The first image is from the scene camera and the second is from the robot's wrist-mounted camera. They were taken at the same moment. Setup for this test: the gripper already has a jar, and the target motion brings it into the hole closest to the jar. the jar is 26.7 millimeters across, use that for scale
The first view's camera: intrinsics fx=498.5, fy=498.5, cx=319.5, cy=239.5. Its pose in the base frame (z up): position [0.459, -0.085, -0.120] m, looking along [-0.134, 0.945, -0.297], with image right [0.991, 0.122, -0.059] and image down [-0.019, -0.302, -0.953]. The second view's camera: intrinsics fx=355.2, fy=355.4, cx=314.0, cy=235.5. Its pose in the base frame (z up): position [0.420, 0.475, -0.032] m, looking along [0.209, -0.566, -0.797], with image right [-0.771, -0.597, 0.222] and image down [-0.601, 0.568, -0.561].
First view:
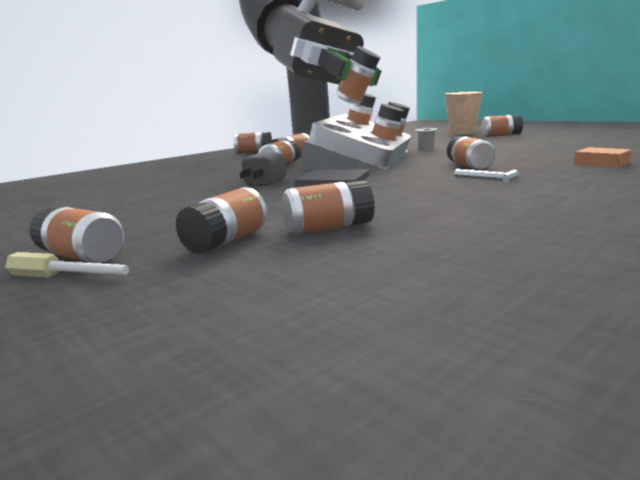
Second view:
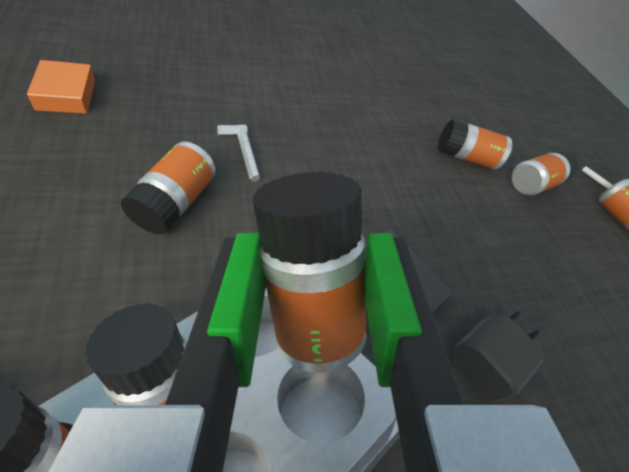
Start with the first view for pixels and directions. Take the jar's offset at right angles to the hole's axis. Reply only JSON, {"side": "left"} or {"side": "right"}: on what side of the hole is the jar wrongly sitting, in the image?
{"side": "right"}
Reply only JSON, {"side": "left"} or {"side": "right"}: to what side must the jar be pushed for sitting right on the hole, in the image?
{"side": "left"}
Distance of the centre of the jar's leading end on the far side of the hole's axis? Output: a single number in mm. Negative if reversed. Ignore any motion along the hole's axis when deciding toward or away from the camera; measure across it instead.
-2.2
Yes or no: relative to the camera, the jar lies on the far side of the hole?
No
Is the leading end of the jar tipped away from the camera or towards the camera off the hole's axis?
Away
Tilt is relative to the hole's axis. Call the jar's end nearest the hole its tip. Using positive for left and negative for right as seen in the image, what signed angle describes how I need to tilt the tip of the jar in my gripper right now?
-9.1°
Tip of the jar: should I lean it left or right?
Right.
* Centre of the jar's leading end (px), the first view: (347, 99)
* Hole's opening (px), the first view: (337, 128)
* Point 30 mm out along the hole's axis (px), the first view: (345, 99)
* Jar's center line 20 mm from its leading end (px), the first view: (355, 80)
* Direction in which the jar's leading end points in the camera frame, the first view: [-0.40, 0.79, 0.46]
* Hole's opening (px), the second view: (321, 395)
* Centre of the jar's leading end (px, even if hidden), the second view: (321, 339)
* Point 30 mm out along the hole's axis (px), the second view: (322, 348)
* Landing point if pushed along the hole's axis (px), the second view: (320, 388)
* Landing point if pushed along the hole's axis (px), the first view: (338, 128)
